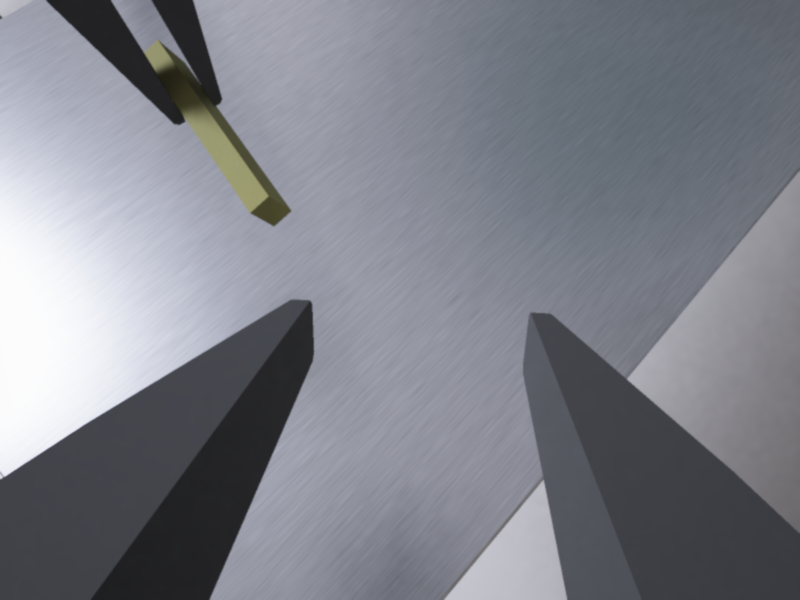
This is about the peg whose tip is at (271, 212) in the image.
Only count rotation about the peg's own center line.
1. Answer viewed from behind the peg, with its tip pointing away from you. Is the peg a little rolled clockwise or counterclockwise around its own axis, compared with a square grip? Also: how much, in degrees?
17 deg clockwise
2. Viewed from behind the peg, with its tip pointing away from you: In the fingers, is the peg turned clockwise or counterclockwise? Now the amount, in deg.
17 deg clockwise
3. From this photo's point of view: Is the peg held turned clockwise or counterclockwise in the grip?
counterclockwise
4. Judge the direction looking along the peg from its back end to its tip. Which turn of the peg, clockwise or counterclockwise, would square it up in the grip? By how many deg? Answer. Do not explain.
17 deg counterclockwise
